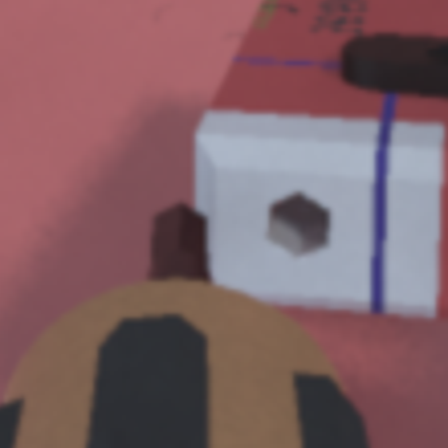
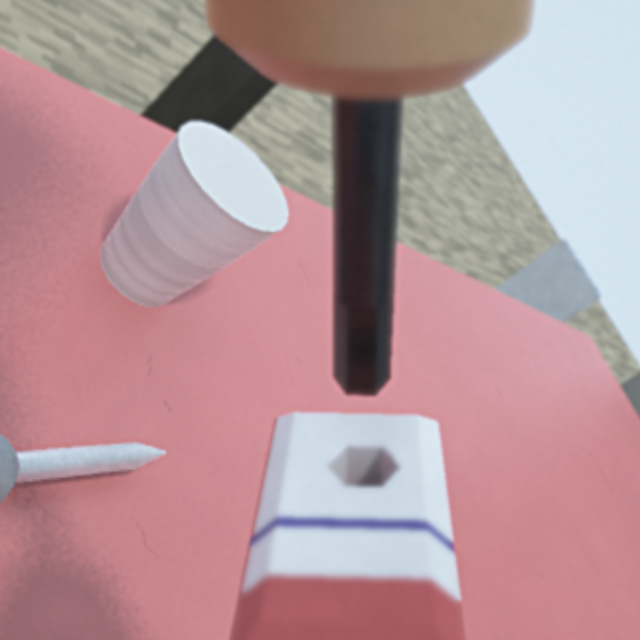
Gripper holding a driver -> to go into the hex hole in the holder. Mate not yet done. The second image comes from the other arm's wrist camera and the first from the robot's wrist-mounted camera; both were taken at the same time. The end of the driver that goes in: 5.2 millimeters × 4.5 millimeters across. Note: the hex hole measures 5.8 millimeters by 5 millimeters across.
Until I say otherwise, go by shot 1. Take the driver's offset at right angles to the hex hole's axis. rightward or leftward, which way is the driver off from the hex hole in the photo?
leftward
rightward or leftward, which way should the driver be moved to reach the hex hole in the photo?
rightward
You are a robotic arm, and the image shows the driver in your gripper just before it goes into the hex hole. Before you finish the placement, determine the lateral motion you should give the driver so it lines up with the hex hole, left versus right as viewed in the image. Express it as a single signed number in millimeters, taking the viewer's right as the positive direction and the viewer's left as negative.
+9 mm
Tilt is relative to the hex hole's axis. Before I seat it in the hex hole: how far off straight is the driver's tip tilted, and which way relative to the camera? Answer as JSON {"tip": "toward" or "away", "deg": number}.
{"tip": "away", "deg": 3}
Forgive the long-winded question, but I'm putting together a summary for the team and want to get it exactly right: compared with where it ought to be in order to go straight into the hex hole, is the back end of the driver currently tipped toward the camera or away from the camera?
Toward
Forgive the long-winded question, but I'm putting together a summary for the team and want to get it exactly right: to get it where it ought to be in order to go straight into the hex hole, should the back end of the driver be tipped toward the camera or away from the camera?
Away
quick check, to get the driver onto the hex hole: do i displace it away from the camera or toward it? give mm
toward the camera, 3 mm
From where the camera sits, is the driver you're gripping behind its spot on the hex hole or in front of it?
Behind
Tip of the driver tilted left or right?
Left
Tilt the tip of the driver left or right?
Right
